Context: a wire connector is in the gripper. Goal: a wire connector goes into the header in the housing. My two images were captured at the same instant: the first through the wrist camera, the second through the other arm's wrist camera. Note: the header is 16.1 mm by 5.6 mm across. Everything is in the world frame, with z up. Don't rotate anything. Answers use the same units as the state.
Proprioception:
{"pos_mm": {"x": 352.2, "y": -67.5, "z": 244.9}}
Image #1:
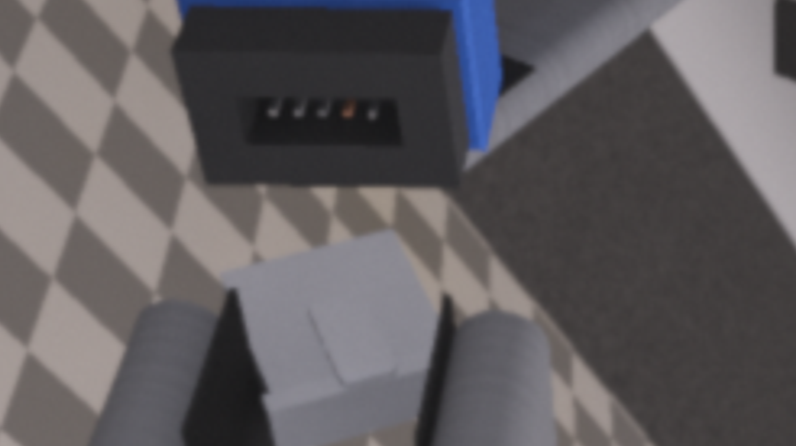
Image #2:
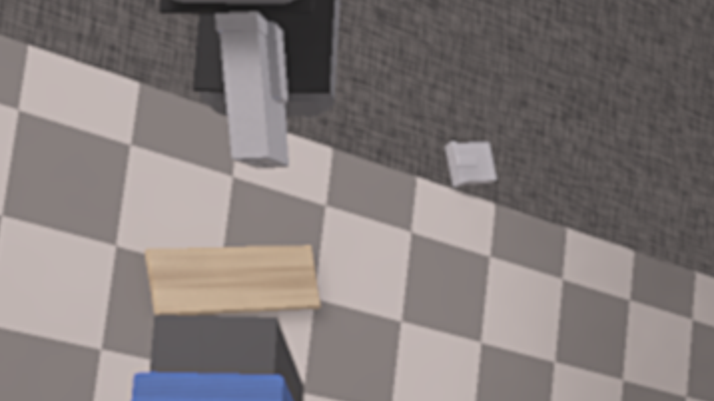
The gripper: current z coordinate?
244.9 mm
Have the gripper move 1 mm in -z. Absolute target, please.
{"x": 352.2, "y": -67.5, "z": 243.9}
